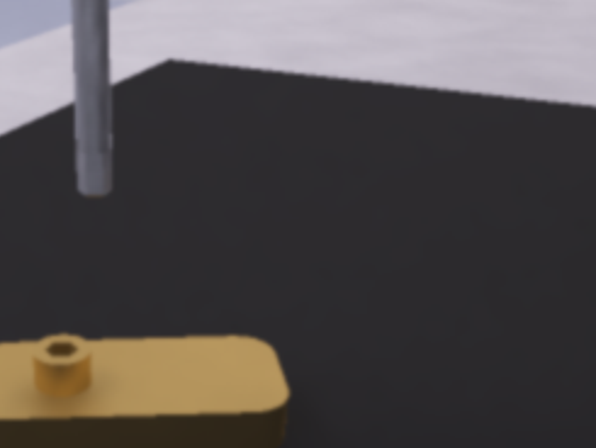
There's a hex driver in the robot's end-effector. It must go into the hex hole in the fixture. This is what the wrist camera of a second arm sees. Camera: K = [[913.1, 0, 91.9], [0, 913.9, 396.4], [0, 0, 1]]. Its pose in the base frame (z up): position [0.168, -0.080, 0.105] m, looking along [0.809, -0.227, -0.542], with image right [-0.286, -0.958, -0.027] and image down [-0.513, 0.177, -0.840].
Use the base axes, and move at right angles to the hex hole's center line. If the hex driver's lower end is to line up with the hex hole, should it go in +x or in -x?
+x
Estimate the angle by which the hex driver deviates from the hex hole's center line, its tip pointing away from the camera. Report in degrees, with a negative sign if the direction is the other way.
0
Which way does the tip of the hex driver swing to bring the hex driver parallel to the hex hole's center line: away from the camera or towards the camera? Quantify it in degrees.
0°
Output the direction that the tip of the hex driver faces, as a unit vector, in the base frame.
[0.00, 0.00, -1.00]
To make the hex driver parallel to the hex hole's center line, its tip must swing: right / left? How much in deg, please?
0°
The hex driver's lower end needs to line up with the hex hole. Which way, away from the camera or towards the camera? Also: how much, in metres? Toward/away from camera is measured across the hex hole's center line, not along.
Towards, 0.0004 m
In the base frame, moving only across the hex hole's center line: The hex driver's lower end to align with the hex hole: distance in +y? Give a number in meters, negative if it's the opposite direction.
0.0093
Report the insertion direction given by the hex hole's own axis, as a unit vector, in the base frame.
[0.00, 0.00, -1.00]
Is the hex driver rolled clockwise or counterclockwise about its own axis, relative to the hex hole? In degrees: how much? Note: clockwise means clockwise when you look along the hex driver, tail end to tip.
Unclear from this view: somewhere between 24° clockwise and 9° counterclockwise. I'd look again from closer, or from another side.
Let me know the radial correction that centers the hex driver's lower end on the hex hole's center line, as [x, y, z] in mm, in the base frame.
[2.0, 9.3, 0.0]
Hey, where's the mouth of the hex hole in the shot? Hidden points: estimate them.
(61, 349)
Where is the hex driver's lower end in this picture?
(95, 191)
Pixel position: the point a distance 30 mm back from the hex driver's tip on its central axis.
(91, 55)
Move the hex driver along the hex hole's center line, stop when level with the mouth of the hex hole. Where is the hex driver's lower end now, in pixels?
(99, 347)
